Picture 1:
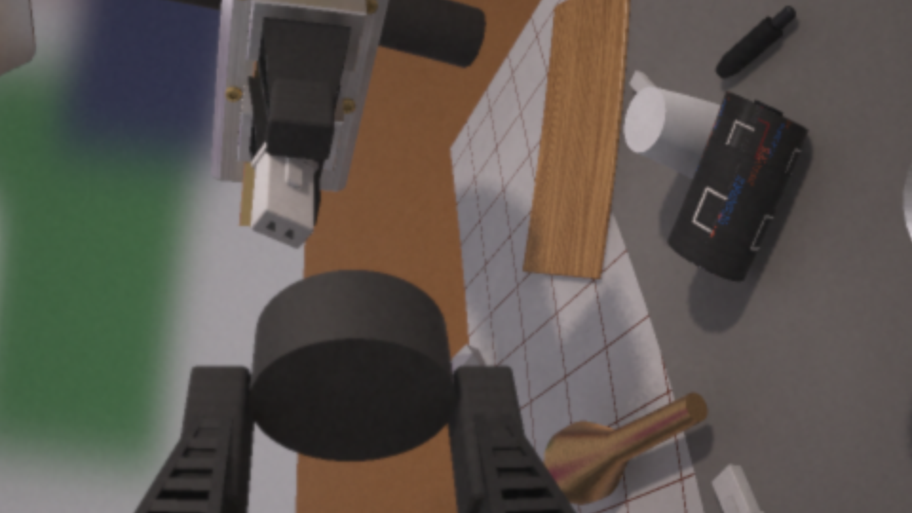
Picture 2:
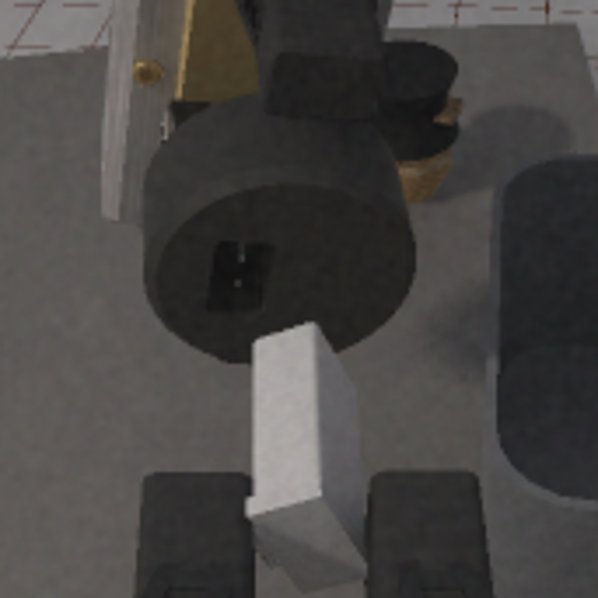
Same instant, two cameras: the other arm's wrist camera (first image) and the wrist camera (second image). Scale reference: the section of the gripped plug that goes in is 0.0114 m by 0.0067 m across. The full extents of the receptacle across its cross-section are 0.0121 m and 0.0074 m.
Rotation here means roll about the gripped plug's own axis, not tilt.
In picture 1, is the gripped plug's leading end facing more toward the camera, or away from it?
toward

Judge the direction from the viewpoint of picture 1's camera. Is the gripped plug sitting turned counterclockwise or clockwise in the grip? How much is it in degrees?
clockwise, 24 degrees

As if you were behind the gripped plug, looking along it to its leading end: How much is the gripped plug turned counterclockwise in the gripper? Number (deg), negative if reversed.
+24
